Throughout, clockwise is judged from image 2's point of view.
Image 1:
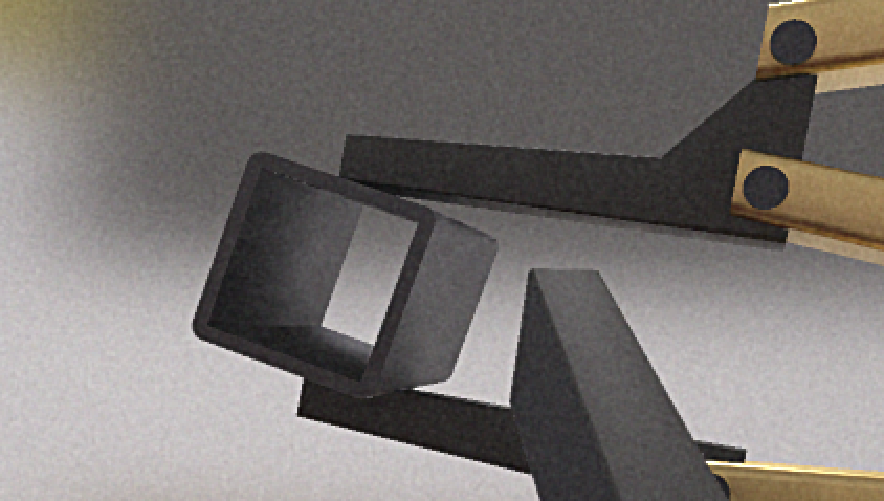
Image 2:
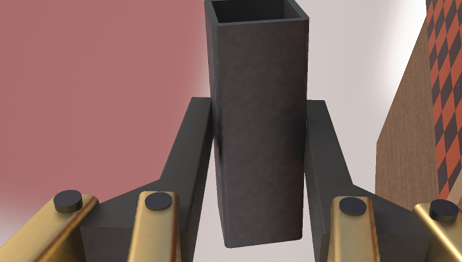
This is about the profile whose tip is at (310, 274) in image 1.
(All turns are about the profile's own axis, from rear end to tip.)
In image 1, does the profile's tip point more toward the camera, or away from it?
toward
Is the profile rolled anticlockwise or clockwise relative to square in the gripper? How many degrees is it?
10° anticlockwise
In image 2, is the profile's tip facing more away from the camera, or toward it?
away
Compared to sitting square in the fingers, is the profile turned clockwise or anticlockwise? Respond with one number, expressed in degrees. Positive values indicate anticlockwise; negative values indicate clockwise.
10
